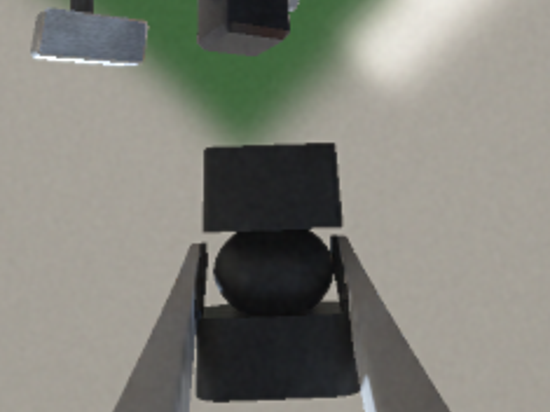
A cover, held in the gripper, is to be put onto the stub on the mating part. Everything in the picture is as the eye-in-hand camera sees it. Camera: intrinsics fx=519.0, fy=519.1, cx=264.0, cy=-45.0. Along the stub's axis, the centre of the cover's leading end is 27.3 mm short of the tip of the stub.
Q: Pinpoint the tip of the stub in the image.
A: (243, 45)

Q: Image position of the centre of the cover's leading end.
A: (269, 153)

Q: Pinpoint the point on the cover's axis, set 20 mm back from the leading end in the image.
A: (273, 245)

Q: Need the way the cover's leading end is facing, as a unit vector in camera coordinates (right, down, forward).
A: [-0.03, -0.88, 0.47]

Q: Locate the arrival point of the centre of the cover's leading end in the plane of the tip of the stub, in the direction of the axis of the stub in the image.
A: (265, 46)

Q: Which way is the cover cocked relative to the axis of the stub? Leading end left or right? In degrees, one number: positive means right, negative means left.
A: 0

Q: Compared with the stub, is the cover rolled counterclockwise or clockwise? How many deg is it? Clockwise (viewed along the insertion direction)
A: 30° counterclockwise

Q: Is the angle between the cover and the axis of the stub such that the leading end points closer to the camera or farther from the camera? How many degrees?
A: 0°

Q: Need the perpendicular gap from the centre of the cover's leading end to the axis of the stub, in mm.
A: 6.2
